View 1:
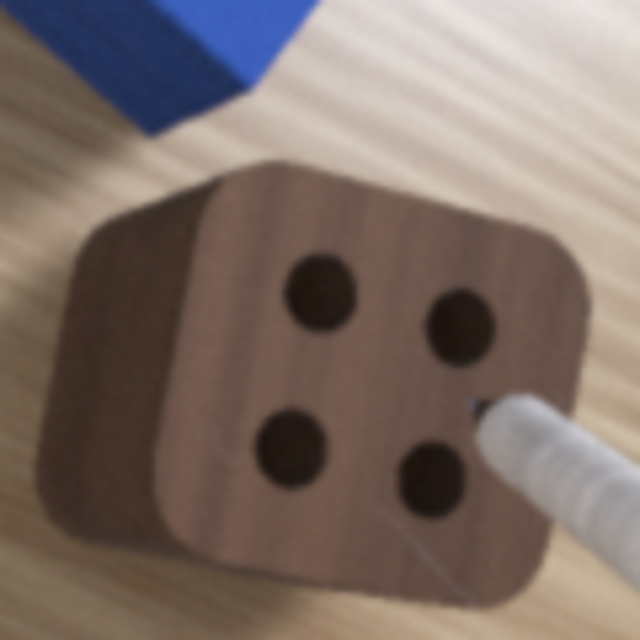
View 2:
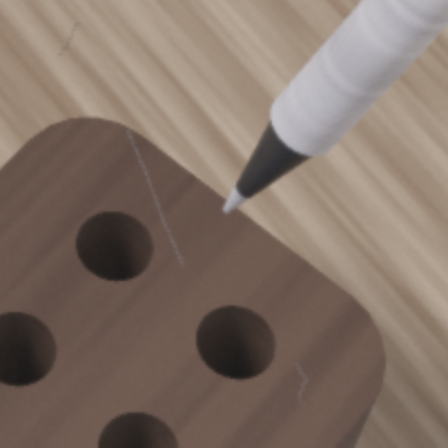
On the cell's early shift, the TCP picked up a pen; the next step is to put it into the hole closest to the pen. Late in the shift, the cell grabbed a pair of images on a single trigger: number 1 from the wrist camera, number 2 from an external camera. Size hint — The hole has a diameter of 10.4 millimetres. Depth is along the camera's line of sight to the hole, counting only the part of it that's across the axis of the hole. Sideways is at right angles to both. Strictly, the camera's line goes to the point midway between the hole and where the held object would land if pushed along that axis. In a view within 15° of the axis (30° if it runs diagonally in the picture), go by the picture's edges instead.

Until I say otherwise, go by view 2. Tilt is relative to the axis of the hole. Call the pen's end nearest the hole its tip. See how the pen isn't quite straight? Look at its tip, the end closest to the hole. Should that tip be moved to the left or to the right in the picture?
Right
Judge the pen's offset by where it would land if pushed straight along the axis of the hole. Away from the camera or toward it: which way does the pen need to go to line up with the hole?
away
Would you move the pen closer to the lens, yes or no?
No
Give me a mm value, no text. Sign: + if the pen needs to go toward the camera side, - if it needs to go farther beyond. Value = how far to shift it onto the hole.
-4
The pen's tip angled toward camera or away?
toward
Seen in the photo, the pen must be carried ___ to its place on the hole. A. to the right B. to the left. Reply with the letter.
A
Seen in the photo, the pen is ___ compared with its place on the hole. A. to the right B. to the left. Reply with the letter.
B
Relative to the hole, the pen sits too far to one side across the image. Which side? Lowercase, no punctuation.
left
